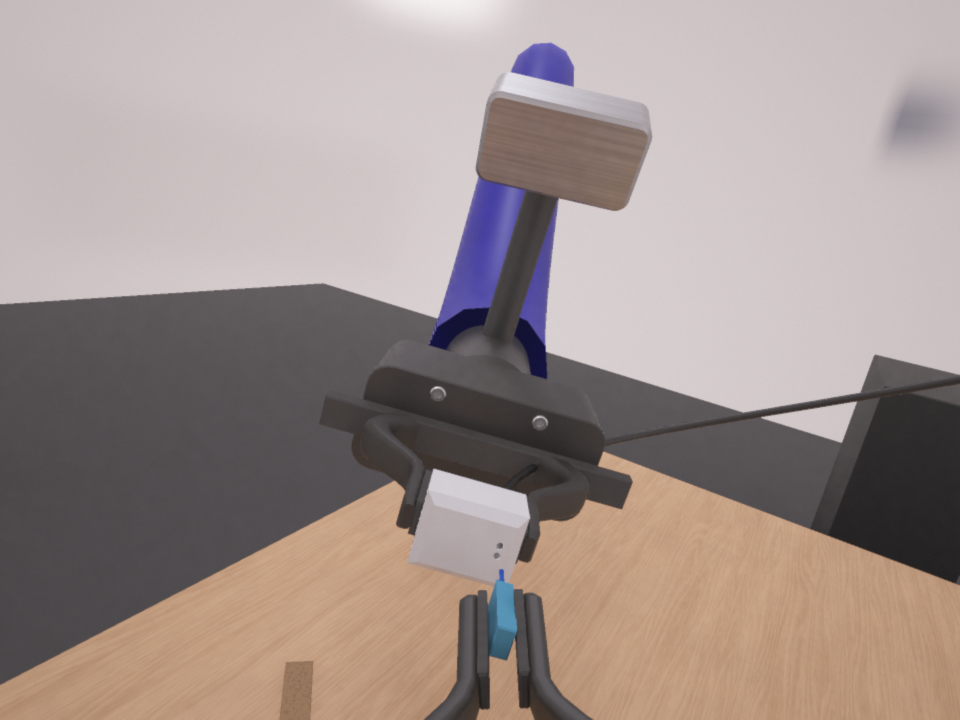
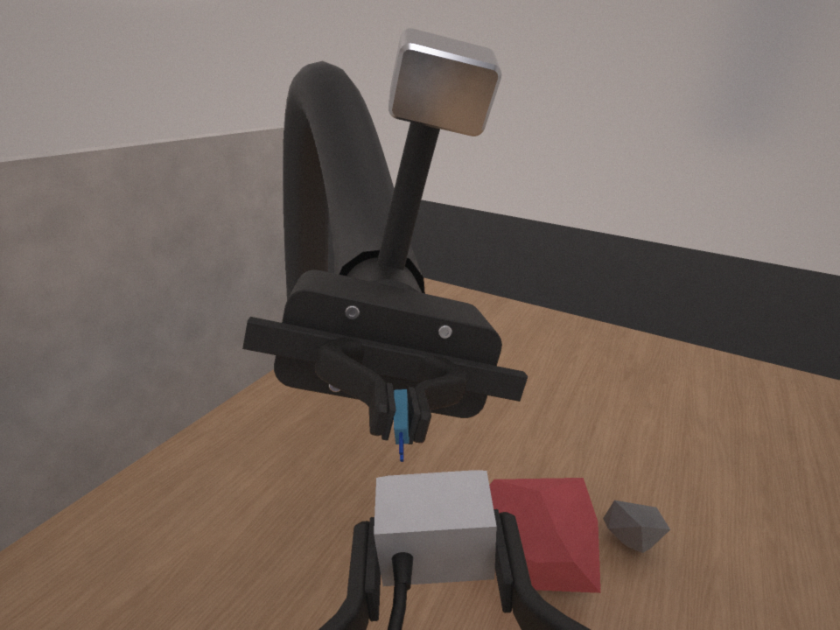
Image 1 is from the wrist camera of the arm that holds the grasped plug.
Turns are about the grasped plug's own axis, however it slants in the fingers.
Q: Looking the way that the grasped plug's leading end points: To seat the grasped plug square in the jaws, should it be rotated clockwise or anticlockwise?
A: Anticlockwise

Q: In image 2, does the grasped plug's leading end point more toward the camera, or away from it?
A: Toward

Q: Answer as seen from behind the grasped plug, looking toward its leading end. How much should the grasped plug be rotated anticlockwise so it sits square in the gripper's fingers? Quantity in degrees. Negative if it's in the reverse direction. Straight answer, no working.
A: 19

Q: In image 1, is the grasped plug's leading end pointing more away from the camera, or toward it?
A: Away

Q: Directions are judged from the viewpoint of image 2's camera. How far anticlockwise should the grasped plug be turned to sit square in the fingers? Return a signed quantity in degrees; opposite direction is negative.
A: -19
